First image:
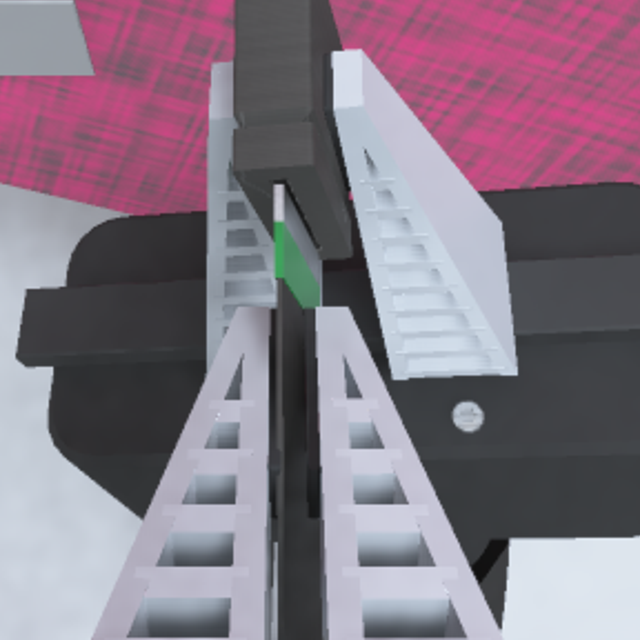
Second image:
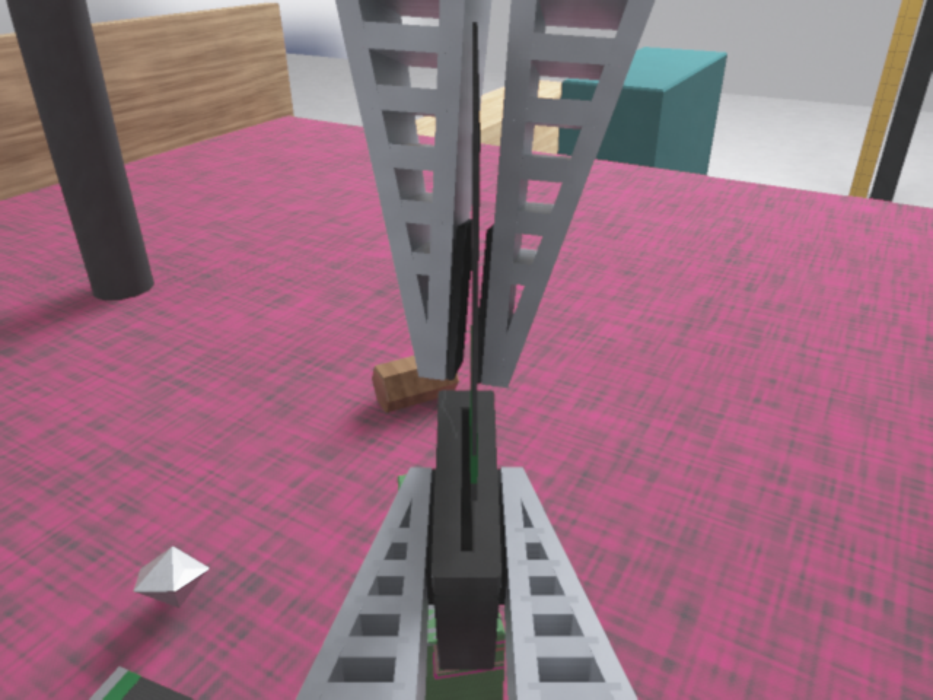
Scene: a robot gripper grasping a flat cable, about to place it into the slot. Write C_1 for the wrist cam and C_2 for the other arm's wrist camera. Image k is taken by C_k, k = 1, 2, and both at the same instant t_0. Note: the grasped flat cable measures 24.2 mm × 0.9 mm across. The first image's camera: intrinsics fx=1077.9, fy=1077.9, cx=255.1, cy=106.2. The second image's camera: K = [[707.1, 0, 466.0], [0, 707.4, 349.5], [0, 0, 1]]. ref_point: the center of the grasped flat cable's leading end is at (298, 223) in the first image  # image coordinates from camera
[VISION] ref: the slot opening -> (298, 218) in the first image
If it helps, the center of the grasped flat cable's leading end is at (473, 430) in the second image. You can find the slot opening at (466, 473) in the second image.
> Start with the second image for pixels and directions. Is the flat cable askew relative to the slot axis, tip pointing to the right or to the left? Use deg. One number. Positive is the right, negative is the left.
0.1
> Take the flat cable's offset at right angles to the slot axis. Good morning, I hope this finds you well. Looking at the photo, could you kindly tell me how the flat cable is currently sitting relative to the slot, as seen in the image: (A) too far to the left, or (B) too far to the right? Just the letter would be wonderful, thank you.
B
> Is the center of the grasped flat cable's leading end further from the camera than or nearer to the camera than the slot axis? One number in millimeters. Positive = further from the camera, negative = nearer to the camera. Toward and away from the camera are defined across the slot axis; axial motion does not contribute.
5.7
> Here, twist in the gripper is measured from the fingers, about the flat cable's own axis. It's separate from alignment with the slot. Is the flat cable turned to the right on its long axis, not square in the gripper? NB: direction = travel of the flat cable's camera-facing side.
Yes
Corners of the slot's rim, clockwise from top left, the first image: (271, 181), (285, 180), (320, 250), (308, 251)
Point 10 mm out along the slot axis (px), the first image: (299, 300)
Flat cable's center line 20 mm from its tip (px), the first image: (300, 402)
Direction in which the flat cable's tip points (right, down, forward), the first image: [0.01, -0.90, 0.44]
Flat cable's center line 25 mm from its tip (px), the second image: (474, 302)
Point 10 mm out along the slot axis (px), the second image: (466, 429)
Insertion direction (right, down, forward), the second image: [0.00, 0.71, 0.70]
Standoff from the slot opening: 2.7 mm
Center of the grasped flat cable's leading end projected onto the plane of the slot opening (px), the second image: (473, 441)
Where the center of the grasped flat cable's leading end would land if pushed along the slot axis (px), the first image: (298, 201)
